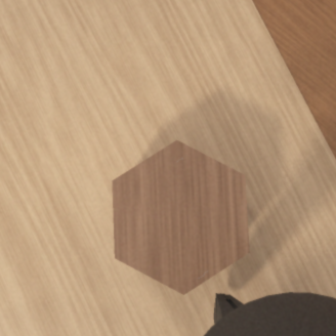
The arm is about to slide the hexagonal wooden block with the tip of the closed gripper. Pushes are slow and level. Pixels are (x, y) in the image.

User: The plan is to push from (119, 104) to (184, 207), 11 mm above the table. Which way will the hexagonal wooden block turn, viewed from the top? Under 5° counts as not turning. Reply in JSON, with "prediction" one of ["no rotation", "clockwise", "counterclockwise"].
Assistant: {"prediction": "clockwise"}
